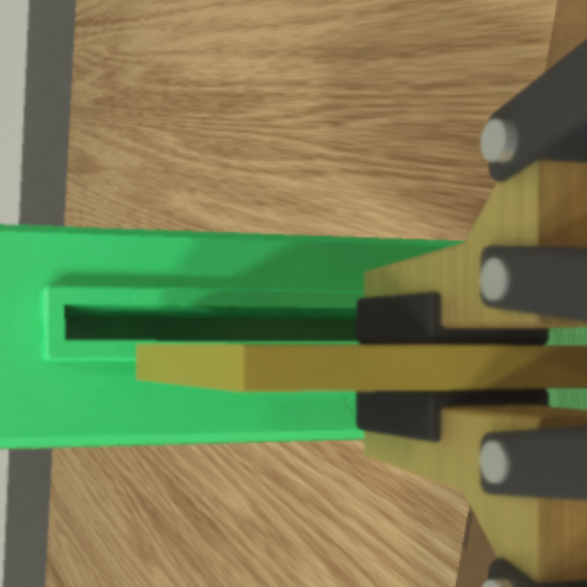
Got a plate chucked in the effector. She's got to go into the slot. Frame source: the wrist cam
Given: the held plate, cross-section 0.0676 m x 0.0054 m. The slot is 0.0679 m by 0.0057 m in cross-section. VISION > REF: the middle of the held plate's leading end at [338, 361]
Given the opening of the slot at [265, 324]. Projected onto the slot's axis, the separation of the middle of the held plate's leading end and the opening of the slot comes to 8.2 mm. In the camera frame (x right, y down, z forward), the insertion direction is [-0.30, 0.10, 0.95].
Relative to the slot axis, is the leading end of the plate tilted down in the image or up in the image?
up
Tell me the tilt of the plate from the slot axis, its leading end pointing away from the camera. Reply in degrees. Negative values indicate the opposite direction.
1
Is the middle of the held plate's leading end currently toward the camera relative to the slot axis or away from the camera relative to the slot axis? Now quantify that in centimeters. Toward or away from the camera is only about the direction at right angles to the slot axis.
away, 0.75 cm
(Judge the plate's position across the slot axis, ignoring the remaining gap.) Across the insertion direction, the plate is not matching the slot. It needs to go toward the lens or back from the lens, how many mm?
Toward the lens, 7.5 mm.
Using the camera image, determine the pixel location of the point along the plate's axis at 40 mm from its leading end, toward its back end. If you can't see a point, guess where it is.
[486, 366]
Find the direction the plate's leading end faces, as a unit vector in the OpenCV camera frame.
[-0.29, 0.01, 0.96]
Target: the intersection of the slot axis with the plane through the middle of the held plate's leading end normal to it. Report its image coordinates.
[285, 318]
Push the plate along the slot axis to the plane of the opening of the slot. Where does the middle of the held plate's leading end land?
[315, 364]
